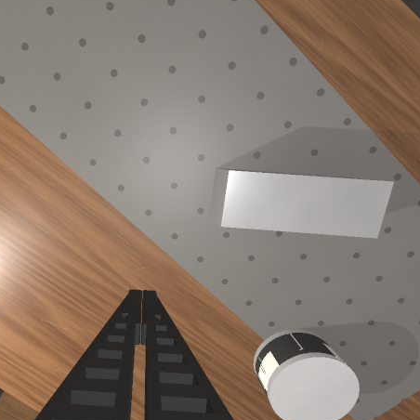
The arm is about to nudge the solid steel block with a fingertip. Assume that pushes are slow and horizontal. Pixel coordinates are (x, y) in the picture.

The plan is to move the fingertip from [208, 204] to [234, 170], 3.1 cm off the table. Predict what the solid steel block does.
It slides, and turns clockwise by about 15° (seen from above).
